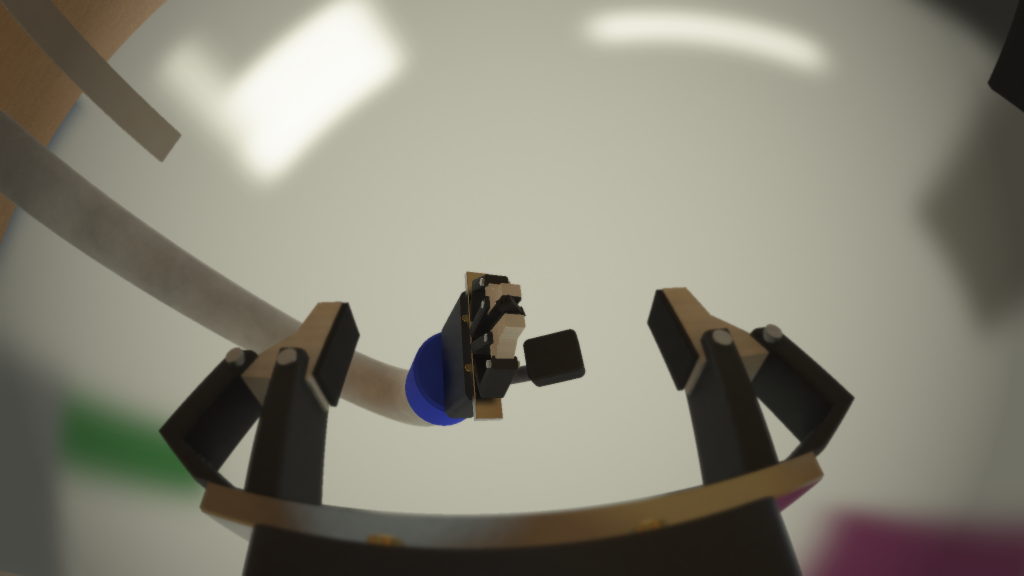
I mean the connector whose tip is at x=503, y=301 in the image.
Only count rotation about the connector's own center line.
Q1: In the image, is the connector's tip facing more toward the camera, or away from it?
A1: Toward

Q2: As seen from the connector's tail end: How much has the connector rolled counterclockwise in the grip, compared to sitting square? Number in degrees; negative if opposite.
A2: -14
